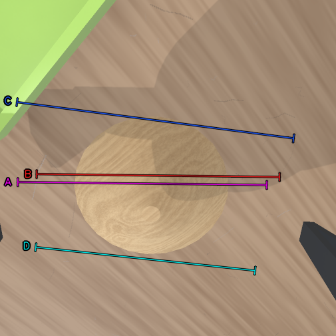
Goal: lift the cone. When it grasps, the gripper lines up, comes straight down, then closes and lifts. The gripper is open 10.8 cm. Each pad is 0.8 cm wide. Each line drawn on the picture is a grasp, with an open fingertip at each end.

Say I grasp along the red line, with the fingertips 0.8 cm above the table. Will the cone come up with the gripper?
No.
